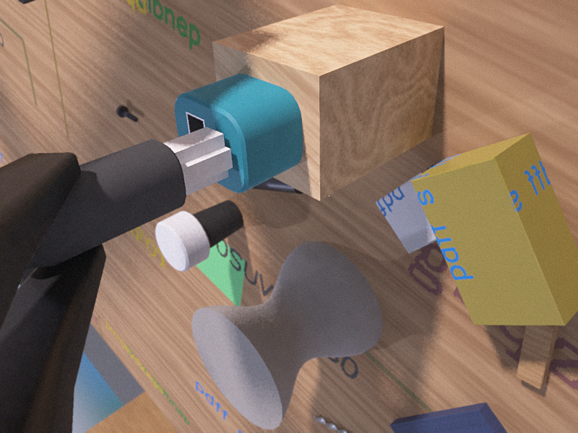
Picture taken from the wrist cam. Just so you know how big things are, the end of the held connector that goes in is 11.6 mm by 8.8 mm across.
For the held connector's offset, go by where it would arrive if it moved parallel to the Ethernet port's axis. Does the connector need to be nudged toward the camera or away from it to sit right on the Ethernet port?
Away from it
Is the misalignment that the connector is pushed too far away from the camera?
No
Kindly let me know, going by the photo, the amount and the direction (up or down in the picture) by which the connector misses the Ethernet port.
Down, 5.1 mm
